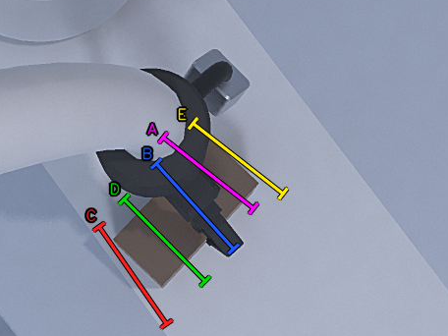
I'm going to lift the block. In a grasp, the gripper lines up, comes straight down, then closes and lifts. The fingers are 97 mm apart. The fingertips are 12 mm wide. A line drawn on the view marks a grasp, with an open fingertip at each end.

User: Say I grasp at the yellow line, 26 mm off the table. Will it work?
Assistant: No.
